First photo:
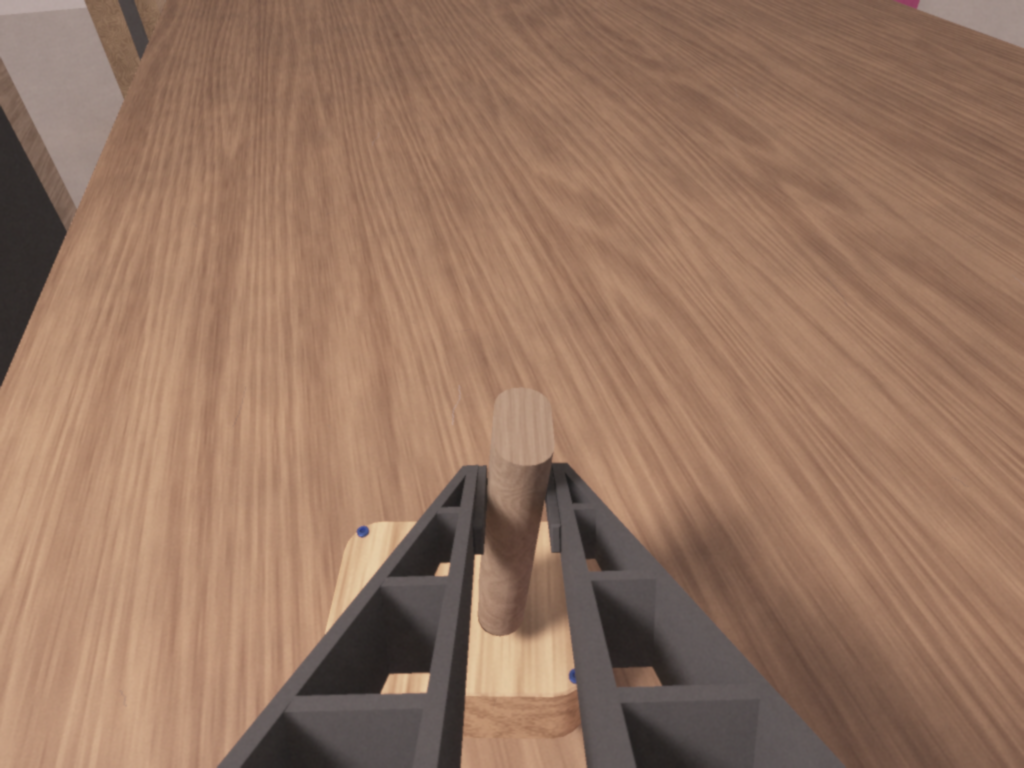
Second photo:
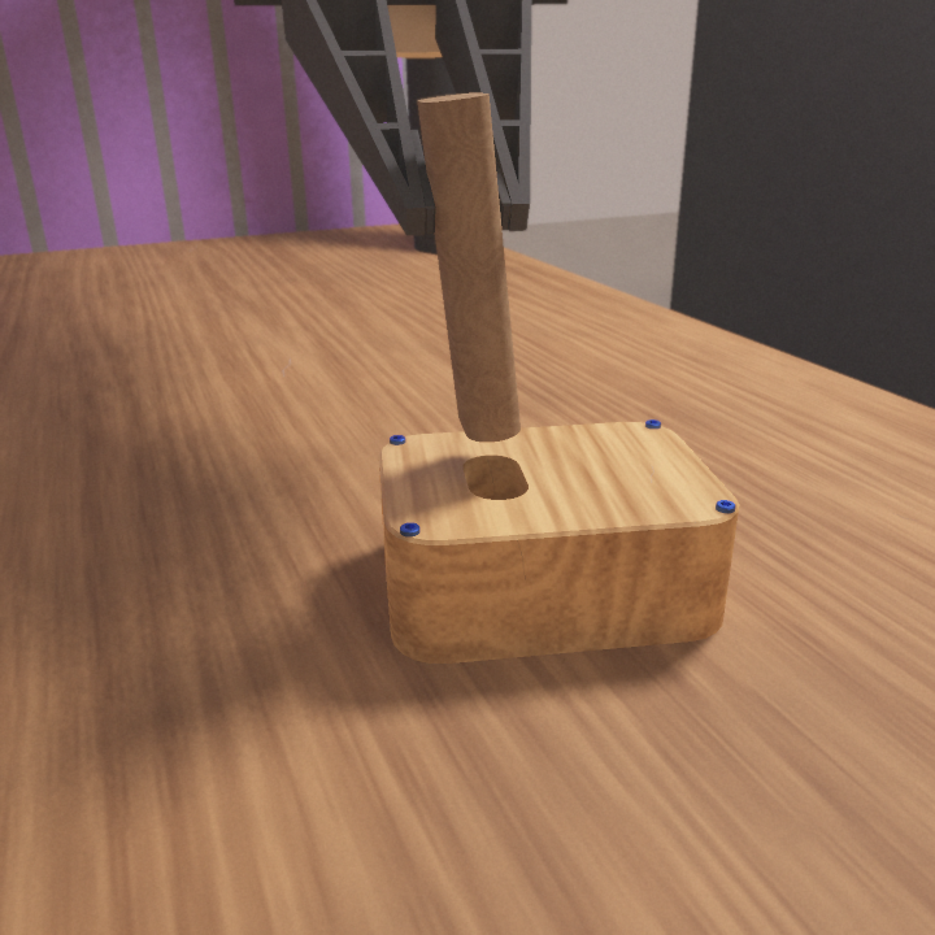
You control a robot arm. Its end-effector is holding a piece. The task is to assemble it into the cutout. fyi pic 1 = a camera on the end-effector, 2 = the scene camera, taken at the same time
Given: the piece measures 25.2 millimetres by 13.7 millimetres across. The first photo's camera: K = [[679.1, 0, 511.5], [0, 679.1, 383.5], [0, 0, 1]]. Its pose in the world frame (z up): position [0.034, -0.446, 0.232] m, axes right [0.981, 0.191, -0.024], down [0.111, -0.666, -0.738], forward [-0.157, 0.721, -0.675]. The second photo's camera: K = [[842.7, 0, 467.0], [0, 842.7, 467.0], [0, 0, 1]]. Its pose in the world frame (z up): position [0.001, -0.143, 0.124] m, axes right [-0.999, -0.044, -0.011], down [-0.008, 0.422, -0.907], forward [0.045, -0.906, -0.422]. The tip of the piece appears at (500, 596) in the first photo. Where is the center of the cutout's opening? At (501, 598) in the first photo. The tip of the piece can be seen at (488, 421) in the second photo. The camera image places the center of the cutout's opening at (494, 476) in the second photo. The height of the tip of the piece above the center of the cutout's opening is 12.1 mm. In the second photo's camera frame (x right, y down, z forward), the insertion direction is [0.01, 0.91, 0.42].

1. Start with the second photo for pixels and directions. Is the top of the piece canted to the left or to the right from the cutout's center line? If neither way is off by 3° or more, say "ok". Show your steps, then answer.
Tip at (488, 421)
50 mm back along its center line: (465, 219)
If it were straight, that would be at (488, 216)
The difference has a component of 22.8 px to the left
At about 4.42 px/mm, that's 22.8 / 4.42 = 5.2 mm
Its top leans asin(5.2 / 50) = 6° that way, so its tip points to the right
Final answer: left

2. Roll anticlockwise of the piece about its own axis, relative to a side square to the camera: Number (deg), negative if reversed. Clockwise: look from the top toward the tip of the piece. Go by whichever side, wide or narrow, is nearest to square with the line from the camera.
8

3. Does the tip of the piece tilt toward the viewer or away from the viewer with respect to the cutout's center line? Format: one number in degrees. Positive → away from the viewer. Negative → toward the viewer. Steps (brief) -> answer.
If it were straight, the piece would be seen about 68° from end-on
It's seen about 67° from end-on
Its top leans 68 - 67 = 1° toward the viewer, so its tip points away from the viewer
Final answer: 1

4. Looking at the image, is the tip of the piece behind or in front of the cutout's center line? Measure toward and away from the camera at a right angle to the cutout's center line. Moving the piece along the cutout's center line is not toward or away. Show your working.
The second photo: tip at (488, 421), cutout at (494, 476)
The first photo: tip at (500, 596), cutout at (501, 598)
Let g be the gap along the axis, d the offset away from the second photo's camera, and s the offset to the right in the second photo
s ≈ -1.5 mm
In the second photo it looks 13.7 mm out along the axis: 0.9 g + 0.43 d = 13.7
In the first photo it looks 0.4 mm out along the axis: 0.5 g - 0.84 d + 0.21 s = 0.4
Solving: g = 12.2 mm, d = 6.4 mm
Final answer: behind
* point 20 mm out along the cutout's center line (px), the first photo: (498, 563)
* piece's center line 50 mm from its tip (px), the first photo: (514, 493)
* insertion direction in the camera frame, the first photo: [0.02, 0.74, 0.67]
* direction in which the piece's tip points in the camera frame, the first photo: [-0.08, 0.74, 0.67]
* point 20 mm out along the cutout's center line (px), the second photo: (494, 401)
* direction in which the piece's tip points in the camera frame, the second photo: [0.11, 0.89, 0.44]
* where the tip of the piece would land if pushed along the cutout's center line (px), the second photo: (488, 465)
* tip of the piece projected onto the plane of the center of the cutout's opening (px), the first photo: (502, 616)
